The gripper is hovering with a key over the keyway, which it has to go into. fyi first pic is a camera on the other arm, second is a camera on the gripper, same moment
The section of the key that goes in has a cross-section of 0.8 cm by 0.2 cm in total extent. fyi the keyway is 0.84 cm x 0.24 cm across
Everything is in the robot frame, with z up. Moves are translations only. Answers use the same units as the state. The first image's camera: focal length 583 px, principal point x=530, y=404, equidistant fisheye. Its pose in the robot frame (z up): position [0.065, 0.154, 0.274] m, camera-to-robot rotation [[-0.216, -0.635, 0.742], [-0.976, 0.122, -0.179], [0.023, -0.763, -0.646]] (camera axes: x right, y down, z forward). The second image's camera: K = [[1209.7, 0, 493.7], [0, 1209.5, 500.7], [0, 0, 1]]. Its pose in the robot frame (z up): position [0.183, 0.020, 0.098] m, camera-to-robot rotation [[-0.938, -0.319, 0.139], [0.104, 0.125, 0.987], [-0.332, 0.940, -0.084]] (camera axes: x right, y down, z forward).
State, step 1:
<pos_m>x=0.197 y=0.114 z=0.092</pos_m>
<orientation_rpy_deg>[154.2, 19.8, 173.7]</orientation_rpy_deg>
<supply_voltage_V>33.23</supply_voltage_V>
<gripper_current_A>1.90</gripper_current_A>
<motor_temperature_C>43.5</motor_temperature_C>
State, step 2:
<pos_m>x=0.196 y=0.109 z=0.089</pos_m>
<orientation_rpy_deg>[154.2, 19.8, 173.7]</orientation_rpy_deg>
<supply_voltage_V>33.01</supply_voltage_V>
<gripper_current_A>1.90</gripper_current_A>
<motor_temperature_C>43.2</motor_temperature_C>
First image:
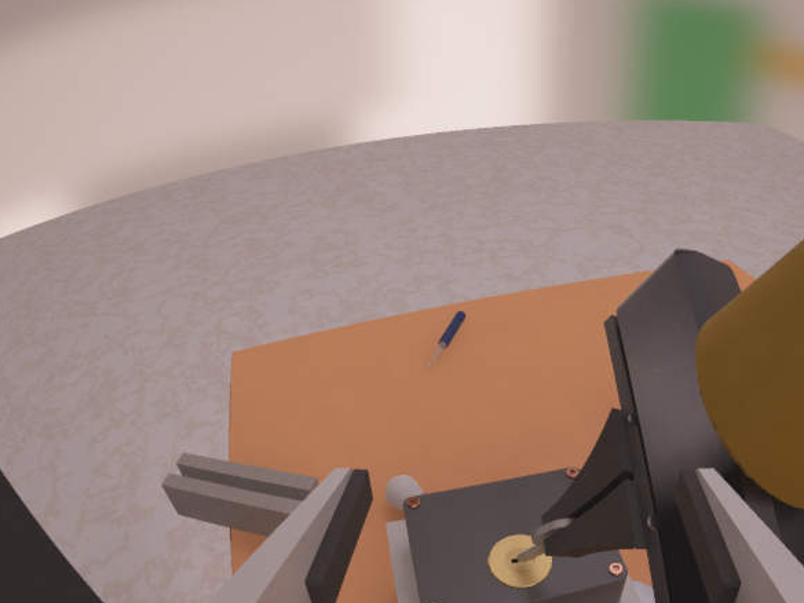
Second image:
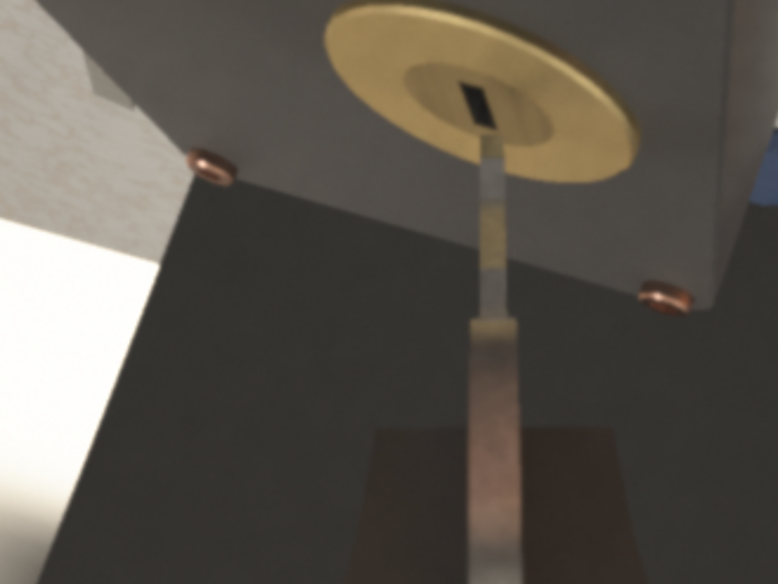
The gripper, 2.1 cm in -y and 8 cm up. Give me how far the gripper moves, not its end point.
x=0.000 y=-0.021 z=0.080
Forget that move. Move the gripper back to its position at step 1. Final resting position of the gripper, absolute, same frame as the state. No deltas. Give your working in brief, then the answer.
Now at x=0.196 y=0.109 z=0.089
Move by x=0.001 y=0.005 z=0.003
x: 0.196 + 0.001 = 0.197
y: 0.109 + 0.005 = 0.114
z: 0.089 + 0.003 = 0.092
Answer: x=0.197 y=0.114 z=0.092
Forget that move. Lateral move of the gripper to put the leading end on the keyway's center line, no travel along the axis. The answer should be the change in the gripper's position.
x=0.002 y=0.000 z=0.000
